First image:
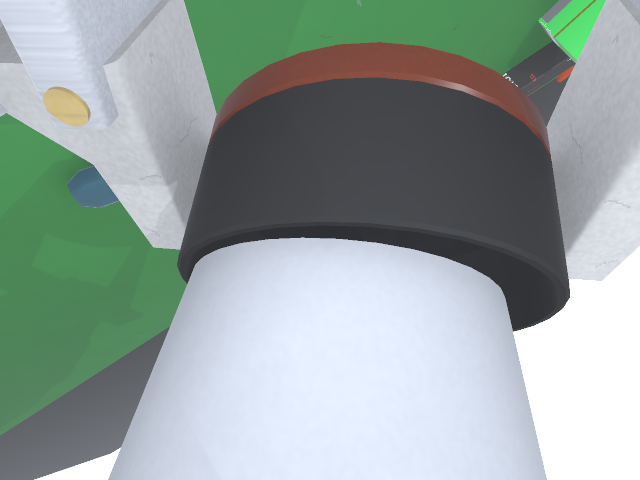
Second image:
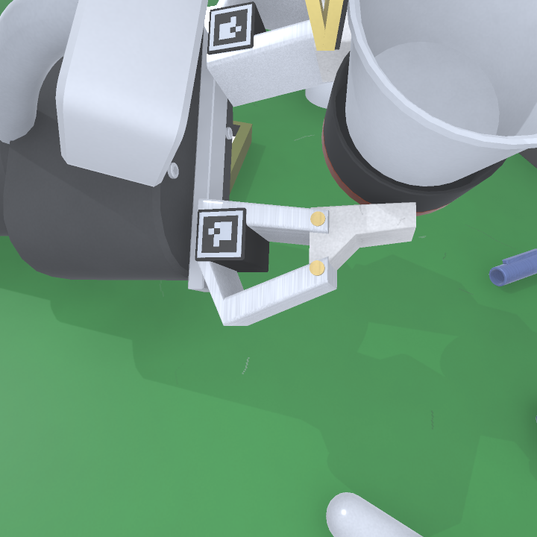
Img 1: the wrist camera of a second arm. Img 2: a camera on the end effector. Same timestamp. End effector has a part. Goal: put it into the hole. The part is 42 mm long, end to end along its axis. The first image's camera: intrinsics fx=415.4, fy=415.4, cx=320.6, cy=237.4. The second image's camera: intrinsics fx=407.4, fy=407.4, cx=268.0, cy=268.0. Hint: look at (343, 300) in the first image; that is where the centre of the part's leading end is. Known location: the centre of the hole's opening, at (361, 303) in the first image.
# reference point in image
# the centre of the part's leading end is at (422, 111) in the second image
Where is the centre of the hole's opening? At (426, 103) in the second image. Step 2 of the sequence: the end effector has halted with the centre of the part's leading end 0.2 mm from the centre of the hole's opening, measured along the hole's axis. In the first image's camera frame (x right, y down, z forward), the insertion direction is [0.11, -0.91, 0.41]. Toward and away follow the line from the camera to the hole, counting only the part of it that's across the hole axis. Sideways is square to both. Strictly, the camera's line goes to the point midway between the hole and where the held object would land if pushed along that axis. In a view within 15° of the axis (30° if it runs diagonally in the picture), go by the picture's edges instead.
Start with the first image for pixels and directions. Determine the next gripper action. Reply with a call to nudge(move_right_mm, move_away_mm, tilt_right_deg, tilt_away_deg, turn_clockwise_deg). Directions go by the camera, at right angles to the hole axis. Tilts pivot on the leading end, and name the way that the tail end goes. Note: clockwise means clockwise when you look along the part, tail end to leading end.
nudge(2.7, 1.2, 0, 0, 0)
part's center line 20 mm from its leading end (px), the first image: (330, 449)
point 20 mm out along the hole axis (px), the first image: (351, 449)
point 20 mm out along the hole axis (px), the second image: (458, 58)
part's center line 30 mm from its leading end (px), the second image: (474, 39)
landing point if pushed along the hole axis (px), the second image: (422, 112)
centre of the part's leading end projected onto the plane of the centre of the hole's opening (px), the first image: (343, 299)
